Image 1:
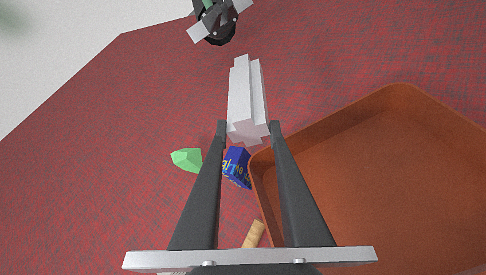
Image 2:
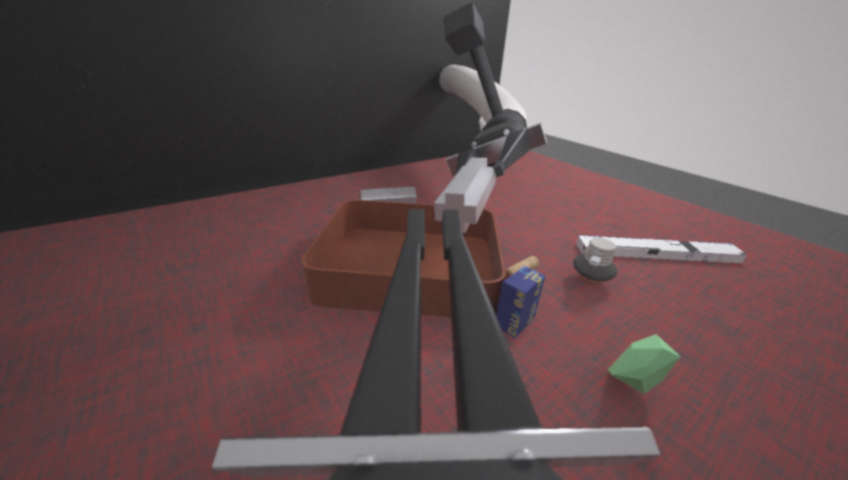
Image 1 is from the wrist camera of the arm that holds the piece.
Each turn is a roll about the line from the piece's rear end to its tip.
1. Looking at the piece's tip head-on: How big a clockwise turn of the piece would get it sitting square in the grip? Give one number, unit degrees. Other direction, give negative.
-21.6

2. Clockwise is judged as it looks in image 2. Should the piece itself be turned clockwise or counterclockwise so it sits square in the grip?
Counterclockwise

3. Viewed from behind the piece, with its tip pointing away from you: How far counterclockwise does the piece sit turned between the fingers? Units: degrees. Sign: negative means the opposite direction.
21.6

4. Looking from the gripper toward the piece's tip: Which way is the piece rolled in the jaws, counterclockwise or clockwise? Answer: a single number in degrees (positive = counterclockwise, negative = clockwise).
21.6
